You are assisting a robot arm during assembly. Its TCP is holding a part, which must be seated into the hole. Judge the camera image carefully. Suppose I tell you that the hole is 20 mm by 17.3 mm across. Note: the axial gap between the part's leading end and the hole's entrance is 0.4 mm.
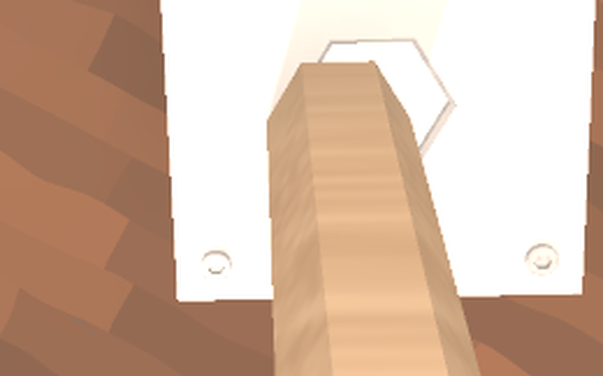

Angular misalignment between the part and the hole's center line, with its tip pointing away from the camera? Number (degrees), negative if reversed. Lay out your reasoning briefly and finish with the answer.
If it were straight, the part would be seen about 22° from end-on
It's seen about 23° from end-on
Its tail end leans 23 - 22 = 1° away from the camera, so its tip points toward the camera
=> -1
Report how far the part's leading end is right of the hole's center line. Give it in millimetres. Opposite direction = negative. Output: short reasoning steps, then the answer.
Tip at (338, 119), hole at (372, 107)
Gap along the axis ≈ 0.4 mm
Pushed straight in, it lands at (337, 118)
Its miss has a component of 36.2 px left
Scale that way ≈ 7.73 px/mm
Offset = 36.2 / 7.73 = 4.7 mm
=> -4.7
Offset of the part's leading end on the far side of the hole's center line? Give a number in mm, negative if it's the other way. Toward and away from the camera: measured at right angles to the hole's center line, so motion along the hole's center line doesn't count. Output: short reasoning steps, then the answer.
Tip at (338, 119), hole at (372, 107)
Gap along the axis ≈ 0.4 mm
Pushed straight in, it lands at (337, 118)
Its miss has a component of 4.6 px away from the camera
Scale that way ≈ 7.13 px/mm
Offset = 4.6 / 7.13 = 0.6 mm
=> 0.6
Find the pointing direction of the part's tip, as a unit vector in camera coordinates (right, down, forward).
[0.07, -0.35, 0.93]
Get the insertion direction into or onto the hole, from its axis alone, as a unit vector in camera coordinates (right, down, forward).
[0.08, -0.33, 0.94]
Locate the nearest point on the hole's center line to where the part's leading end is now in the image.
(372, 108)
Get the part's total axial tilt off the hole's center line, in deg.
2°
